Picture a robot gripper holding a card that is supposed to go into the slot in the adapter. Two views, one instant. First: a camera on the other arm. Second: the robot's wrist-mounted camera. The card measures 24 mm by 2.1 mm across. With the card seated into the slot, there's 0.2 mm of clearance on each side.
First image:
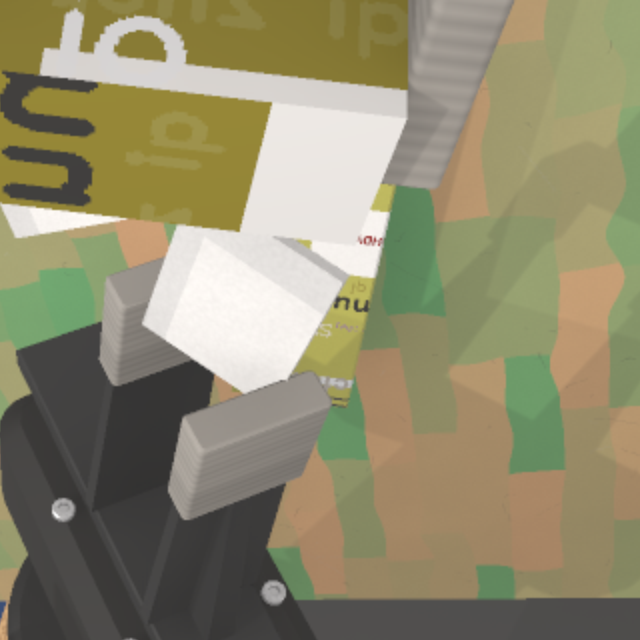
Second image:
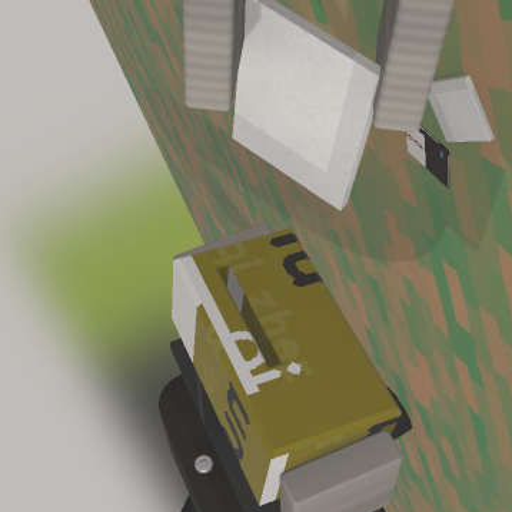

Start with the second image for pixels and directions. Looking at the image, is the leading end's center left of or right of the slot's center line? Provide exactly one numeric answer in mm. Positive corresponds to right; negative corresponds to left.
3
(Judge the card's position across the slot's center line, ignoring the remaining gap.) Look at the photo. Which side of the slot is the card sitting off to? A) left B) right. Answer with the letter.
B
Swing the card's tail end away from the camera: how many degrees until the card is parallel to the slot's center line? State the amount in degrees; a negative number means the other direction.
8
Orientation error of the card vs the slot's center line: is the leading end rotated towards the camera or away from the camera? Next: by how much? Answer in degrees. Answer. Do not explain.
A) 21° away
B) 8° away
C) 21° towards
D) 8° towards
B
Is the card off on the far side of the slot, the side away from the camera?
Yes
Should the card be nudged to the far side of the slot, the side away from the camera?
No
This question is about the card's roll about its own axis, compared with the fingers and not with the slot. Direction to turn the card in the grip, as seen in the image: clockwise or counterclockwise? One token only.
counterclockwise
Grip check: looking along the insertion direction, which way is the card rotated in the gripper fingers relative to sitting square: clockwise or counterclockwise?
Clockwise
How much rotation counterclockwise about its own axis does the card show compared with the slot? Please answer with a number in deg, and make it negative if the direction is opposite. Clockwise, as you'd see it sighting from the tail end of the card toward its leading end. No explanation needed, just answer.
29
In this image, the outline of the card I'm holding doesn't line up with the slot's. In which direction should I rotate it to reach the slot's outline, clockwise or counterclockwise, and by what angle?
Clockwise, 29°.
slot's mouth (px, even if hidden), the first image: x=197, y=169
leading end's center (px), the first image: x=270, y=229
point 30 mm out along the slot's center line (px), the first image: x=169, y=317
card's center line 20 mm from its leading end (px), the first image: x=228, y=318
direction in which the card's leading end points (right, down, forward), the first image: [0.16, -0.46, -0.87]
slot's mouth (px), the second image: x=248, y=312
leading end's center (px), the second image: x=288, y=171
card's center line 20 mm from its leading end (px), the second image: x=303, y=90
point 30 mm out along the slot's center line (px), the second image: x=266, y=200
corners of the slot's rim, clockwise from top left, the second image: x=217, y=266, x=229, y=263, x=282, y=361, x=269, y=365
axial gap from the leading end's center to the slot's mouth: 22 mm
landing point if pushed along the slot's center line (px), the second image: x=273, y=253
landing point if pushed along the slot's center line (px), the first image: x=305, y=108
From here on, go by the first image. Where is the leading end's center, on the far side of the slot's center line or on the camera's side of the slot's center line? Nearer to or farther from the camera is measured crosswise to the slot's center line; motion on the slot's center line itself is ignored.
far side
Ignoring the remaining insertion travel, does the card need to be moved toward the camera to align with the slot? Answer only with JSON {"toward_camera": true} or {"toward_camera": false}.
{"toward_camera": true}
